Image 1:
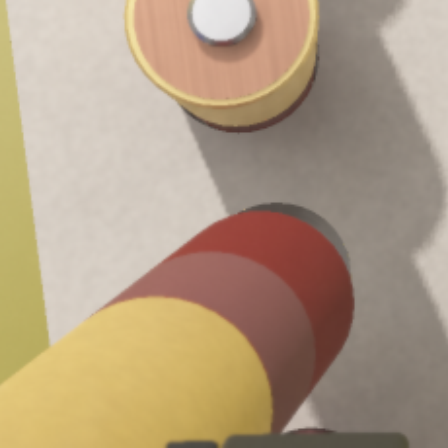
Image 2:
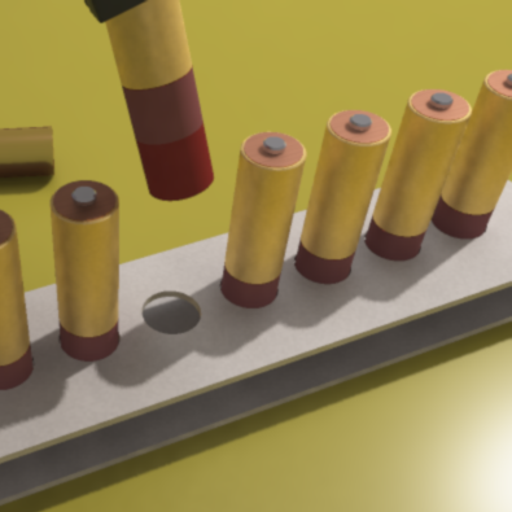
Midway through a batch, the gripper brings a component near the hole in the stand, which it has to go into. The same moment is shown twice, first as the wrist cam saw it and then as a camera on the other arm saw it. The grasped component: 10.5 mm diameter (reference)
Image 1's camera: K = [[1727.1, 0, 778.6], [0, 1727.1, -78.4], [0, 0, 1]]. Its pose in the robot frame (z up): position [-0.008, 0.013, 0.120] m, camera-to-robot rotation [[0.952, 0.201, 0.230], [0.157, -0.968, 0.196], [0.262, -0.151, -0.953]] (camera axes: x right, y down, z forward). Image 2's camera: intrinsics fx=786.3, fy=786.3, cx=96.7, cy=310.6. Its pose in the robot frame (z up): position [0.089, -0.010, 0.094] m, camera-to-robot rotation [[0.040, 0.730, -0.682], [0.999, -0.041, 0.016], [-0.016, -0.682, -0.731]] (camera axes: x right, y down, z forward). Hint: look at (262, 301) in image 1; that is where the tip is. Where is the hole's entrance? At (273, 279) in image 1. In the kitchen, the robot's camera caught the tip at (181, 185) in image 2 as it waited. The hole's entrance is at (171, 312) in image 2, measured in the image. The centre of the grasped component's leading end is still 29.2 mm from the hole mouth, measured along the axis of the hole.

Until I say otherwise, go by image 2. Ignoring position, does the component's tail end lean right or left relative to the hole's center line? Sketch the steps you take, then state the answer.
Tip at (181, 185)
20 mm back along its center line: (153, 63)
If it were straight, that would be at (190, 70)
The difference has a component of 37.4 px left
At about 7.11 px/mm, that's 37.4 / 7.11 = 5.3 mm
Its tail end leans asin(5.3 / 20) = 15° that way, so its tip points right
So: left

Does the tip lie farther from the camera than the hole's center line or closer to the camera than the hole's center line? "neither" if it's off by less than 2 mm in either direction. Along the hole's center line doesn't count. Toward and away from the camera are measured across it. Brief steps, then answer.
Tip at (181, 185), hole at (171, 312)
Gap along the axis ≈ 29.2 mm
Pushed straight in, it lands at (171, 311)
Its miss has a component of 0.6 px farther from the camera
Scale that way ≈ 3.95 px/mm
Offset = 0.6 / 3.95 = 0.2 mm
So: neither

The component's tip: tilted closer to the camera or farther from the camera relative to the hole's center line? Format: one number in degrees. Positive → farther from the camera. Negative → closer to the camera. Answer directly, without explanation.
-9

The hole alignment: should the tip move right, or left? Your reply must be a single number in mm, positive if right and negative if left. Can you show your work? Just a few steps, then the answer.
Tip at (181, 185), hole at (171, 312)
Gap along the axis ≈ 29.2 mm
Pushed straight in, it lands at (171, 311)
Its miss has a component of 0.3 px right
Scale that way ≈ 5.44 px/mm
Offset = 0.3 / 5.44 = 0.1 mm
So: -0.1

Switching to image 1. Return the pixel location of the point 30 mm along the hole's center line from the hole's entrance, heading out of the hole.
(264, 303)

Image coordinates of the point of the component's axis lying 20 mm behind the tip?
(146, 420)

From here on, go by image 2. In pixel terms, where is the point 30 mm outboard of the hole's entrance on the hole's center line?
(181, 181)

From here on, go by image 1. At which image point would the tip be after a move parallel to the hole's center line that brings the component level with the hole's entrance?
(271, 277)
